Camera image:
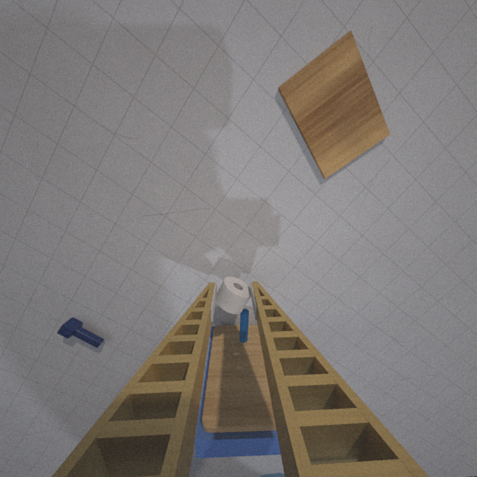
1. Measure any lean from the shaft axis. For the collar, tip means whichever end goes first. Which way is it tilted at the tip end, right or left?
left
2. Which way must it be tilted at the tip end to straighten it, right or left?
right
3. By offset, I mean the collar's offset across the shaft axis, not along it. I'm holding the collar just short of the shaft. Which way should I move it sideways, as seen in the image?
Right.
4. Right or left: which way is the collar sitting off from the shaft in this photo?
left
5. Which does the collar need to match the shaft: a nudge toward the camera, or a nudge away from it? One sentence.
It needs a nudge away from the camera.
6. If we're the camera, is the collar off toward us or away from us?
toward us
